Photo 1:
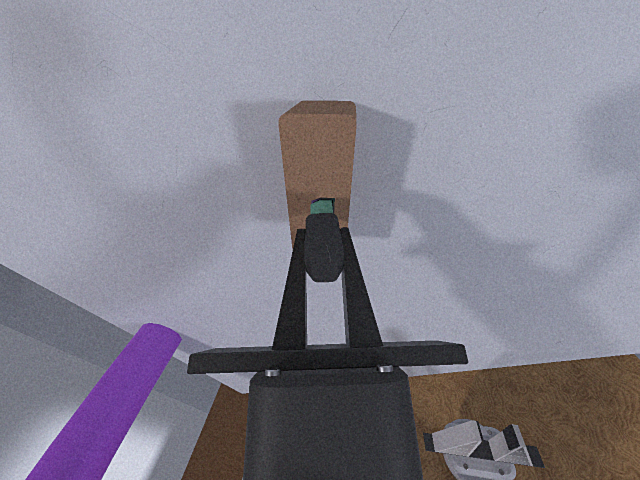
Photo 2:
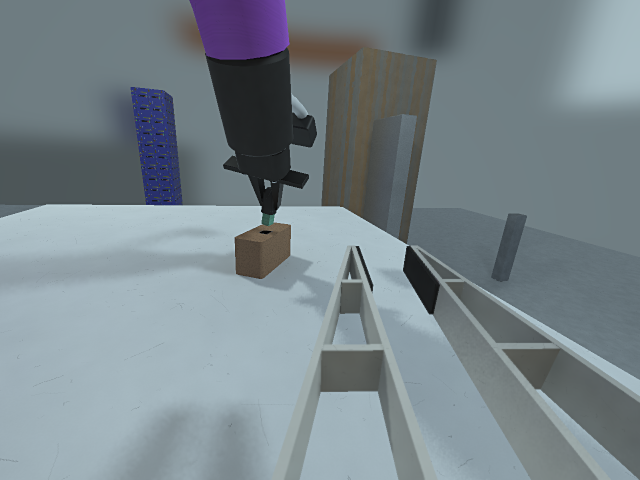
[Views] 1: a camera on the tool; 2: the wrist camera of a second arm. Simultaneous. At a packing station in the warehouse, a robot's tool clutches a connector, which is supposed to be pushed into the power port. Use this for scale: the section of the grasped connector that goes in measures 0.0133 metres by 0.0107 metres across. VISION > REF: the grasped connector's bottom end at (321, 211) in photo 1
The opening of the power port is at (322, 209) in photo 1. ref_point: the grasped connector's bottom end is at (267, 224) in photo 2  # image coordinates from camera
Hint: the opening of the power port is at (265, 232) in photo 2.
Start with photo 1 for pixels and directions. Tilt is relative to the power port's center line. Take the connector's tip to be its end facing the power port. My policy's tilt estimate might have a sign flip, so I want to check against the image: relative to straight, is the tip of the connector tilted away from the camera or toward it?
The tip is tilted away from the camera.
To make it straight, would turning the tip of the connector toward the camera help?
Yes
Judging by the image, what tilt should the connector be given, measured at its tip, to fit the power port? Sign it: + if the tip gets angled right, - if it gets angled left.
8°
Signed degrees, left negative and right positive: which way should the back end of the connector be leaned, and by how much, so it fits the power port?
-8°
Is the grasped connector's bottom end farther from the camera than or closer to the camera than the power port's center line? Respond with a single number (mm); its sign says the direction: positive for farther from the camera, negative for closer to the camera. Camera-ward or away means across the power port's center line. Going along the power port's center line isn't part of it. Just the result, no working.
-4.3
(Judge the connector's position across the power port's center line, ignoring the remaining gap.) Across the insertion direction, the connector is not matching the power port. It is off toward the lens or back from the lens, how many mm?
Toward the lens, 4.3 mm.
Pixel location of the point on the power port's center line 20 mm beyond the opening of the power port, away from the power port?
(318, 230)
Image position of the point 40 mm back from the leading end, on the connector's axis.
(324, 264)
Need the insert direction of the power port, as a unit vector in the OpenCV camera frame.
[0.12, -0.62, 0.78]
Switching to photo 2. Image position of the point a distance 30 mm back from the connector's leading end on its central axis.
(270, 200)
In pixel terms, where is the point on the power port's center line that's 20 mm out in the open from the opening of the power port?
(265, 216)
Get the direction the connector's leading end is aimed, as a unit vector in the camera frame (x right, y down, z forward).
[-0.20, 0.92, 0.33]
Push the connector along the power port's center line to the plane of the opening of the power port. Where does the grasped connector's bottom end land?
(267, 231)
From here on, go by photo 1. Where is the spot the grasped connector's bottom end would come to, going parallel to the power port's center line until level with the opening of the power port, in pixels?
(323, 203)
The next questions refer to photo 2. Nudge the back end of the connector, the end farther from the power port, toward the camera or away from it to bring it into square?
Away from it
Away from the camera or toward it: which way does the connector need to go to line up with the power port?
toward
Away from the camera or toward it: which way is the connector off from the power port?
away
